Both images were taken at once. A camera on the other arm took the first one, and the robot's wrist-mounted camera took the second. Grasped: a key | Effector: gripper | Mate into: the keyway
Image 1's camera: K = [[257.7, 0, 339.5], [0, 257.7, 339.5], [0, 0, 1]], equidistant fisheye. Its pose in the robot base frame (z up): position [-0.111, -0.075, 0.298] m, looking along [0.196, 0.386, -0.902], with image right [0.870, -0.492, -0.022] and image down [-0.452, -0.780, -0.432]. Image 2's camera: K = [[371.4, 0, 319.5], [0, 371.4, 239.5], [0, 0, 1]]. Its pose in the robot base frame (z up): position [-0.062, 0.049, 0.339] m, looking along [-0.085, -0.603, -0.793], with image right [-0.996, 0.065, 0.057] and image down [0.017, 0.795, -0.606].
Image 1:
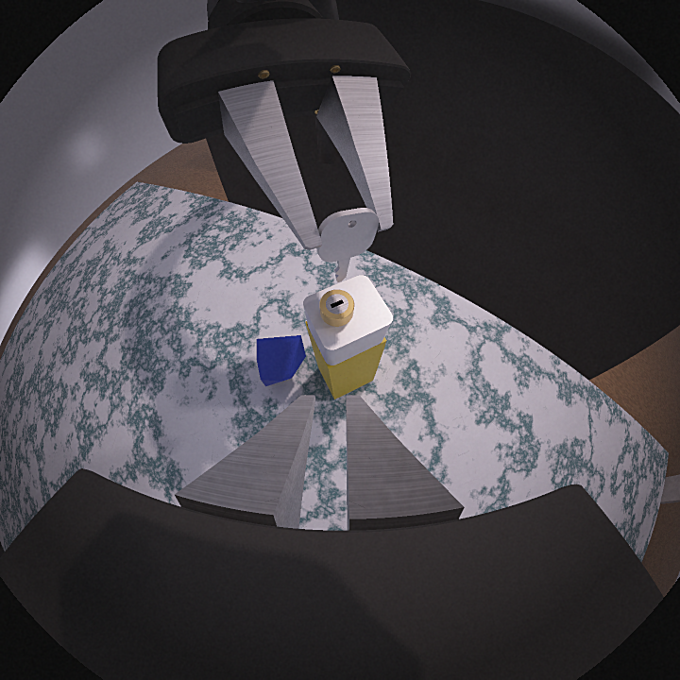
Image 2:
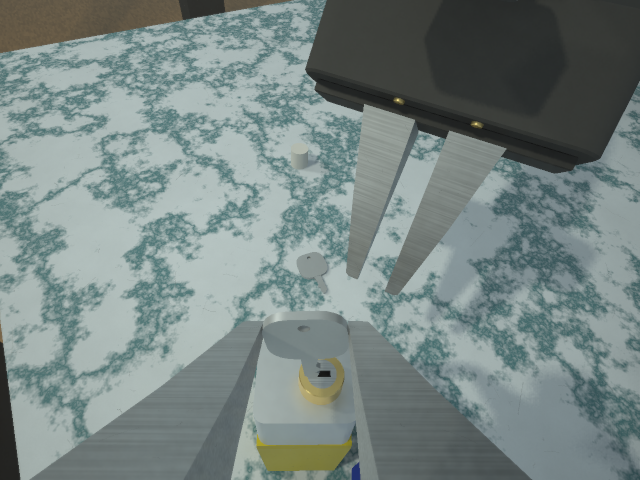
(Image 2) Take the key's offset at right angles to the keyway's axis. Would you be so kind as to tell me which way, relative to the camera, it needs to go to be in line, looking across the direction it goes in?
Away from the camera
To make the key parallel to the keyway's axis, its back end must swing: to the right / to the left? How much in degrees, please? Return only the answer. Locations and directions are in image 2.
right, 7 deg
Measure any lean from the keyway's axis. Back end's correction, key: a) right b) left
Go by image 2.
a
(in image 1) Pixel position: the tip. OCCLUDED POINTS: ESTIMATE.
(338, 280)
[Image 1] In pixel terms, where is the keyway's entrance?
(337, 303)
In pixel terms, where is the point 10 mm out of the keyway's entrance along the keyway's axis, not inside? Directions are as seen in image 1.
(337, 294)
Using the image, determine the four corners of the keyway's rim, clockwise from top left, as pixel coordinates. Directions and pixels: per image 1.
(329, 304), (341, 299), (344, 303), (332, 308)
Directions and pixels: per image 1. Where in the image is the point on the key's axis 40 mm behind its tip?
(350, 224)
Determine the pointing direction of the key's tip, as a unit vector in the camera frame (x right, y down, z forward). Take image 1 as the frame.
[-0.12, 0.41, 0.90]
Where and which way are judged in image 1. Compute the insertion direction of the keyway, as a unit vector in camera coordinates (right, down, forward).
[-0.02, 0.36, 0.93]
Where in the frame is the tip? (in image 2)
(314, 376)
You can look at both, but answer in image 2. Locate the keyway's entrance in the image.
(321, 373)
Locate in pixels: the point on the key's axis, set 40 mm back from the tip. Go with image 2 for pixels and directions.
(304, 326)
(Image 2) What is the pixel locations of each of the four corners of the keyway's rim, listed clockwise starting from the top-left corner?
(313, 370), (330, 370), (330, 376), (313, 376)
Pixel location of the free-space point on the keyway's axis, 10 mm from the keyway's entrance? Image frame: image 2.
(323, 363)
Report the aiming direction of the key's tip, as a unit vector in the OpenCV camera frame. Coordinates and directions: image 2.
[0.07, 0.67, 0.74]
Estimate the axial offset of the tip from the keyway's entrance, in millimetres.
12 mm
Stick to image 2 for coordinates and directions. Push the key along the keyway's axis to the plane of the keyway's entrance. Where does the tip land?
(312, 388)
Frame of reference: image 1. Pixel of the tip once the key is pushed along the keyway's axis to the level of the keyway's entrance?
(338, 292)
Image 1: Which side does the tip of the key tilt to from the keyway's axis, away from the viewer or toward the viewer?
toward
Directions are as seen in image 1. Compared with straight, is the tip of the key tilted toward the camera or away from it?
The tip is tilted 4° toward the camera.
